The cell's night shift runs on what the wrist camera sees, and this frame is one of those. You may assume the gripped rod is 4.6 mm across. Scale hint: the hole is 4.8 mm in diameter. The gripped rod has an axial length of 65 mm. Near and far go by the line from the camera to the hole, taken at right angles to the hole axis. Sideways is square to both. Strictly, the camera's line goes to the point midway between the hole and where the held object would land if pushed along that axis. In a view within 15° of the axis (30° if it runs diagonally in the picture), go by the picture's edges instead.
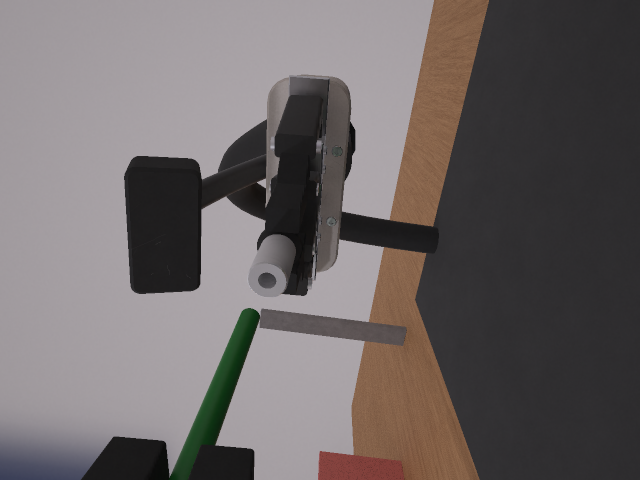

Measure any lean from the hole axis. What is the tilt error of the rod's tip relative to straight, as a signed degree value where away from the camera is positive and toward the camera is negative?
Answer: -2°
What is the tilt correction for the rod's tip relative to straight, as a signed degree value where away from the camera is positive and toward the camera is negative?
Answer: +2°
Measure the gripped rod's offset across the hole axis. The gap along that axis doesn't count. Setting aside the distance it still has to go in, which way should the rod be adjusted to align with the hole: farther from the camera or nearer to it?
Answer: Nearer
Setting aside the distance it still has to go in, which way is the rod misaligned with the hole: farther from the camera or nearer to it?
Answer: Farther
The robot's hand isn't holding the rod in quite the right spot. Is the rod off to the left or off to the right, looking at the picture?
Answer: It's off to the left.
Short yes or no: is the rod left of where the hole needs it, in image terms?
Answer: Yes
